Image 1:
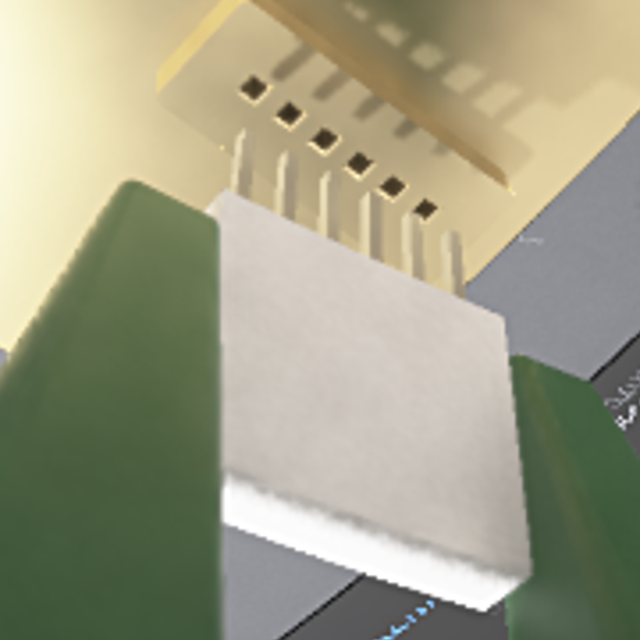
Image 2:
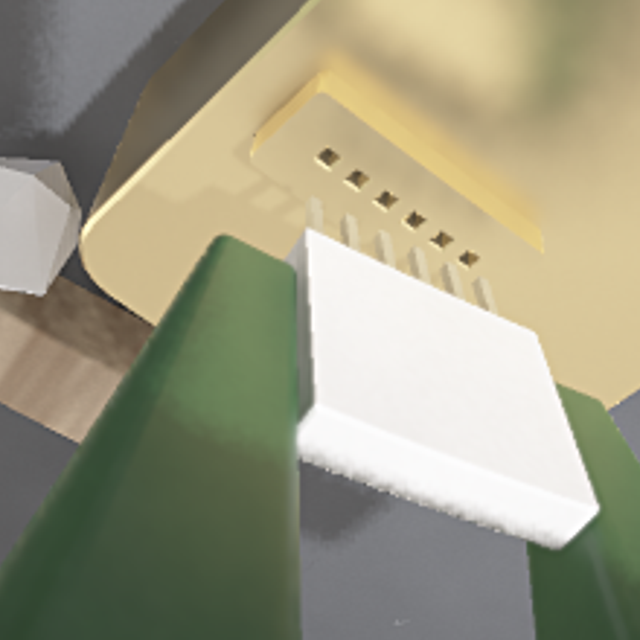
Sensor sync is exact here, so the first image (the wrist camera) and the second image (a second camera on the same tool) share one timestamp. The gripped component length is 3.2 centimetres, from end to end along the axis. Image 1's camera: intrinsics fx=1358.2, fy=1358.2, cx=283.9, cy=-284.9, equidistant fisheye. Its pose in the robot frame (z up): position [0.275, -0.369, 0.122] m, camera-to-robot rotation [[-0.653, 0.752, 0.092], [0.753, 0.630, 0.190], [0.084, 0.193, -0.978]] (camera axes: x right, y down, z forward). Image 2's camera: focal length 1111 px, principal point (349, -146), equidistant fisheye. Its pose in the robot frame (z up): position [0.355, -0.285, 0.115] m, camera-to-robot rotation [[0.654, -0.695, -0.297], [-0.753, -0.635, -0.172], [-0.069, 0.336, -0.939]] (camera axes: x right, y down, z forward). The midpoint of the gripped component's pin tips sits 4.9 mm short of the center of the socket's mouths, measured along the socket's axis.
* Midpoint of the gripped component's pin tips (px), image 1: (351, 188)
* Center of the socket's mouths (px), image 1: (342, 153)
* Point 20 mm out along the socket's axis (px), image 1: (381, 306)
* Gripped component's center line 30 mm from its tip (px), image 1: (347, 521)
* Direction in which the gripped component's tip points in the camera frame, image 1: [0.04, -0.34, 0.94]
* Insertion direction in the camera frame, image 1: [-0.08, -0.19, 0.98]
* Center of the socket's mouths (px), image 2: (400, 211)
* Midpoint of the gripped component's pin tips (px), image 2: (398, 244)
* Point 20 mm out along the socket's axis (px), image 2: (392, 366)
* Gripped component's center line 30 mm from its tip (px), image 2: (443, 472)
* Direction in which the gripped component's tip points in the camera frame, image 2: [-0.06, -0.19, 0.98]
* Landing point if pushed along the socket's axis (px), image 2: (400, 210)
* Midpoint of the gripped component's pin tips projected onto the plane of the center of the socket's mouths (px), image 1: (342, 155)
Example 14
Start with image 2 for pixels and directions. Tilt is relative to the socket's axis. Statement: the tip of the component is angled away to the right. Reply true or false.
false
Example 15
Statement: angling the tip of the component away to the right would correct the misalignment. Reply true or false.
true
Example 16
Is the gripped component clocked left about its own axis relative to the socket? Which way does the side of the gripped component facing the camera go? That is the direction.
Yes
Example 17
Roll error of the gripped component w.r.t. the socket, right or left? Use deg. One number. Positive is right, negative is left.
-9.7
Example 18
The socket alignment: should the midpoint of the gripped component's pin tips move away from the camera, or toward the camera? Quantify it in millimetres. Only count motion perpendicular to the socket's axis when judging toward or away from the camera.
0 mm
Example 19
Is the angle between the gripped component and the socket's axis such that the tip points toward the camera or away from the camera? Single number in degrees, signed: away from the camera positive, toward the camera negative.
8.8
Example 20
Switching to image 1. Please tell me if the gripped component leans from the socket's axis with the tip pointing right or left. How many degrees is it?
Right, 9.1 deg
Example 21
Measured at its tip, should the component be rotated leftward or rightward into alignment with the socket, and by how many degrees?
Leftward, 9.1°
